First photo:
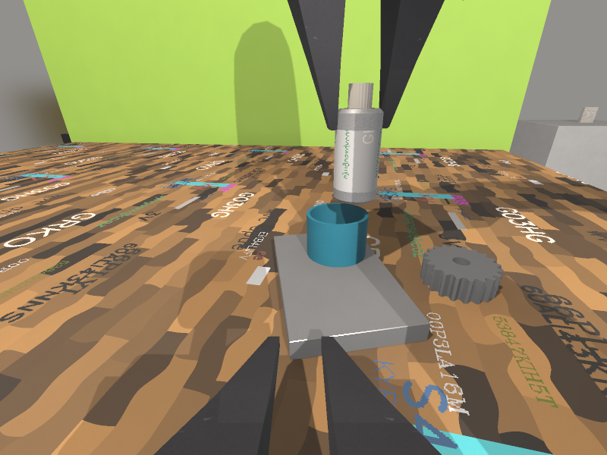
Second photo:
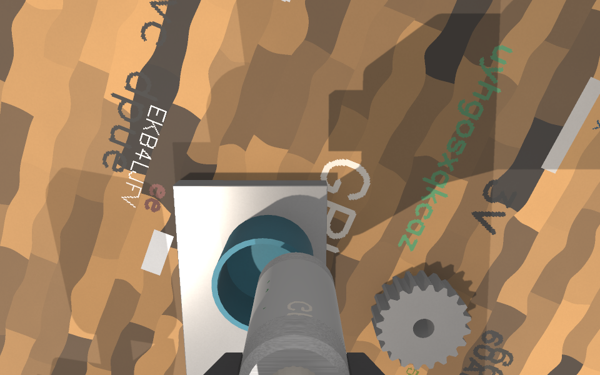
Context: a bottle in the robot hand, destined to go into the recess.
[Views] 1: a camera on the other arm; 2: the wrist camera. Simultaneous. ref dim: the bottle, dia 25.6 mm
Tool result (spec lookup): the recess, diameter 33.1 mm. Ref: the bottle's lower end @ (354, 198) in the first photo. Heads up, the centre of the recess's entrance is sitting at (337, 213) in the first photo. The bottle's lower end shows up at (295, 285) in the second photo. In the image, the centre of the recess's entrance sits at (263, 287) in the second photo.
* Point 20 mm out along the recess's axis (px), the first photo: (338, 180)
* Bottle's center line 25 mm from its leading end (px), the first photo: (356, 157)
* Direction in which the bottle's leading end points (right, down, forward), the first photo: [0.02, 0.91, 0.41]
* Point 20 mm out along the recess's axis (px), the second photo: (258, 317)
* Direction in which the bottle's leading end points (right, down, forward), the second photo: [0.00, -0.24, 0.97]
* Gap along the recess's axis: 7.0 mm
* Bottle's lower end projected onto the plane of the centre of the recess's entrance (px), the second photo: (296, 276)
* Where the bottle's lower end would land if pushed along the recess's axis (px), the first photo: (353, 209)
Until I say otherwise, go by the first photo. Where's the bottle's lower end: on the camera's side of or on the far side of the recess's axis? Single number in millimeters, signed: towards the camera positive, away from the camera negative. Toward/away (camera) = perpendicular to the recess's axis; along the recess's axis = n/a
-7.7
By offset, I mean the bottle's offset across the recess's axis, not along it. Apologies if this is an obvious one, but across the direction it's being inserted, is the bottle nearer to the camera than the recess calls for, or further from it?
further
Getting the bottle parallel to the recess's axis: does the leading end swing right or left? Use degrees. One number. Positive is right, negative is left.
0
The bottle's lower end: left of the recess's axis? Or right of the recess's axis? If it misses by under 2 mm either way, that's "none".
Right
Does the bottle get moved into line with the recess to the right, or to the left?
left
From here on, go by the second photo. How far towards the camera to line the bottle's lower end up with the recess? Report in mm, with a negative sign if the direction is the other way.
-5.5
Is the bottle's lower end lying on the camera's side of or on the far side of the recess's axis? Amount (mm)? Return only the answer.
5.5 mm to the camera's side
